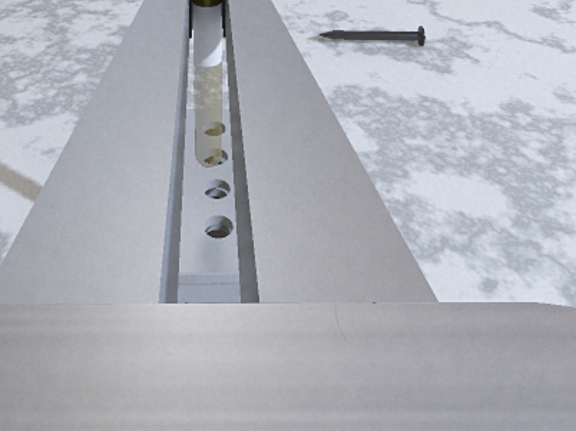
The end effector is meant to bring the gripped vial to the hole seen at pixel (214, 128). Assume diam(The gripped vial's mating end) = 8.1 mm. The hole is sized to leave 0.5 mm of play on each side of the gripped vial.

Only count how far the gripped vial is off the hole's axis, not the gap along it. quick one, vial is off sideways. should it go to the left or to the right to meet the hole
to the right

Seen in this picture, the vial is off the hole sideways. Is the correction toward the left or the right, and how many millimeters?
Toward the right, 2.1 mm

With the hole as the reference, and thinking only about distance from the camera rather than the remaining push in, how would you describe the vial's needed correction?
Further from the camera

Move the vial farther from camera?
Yes
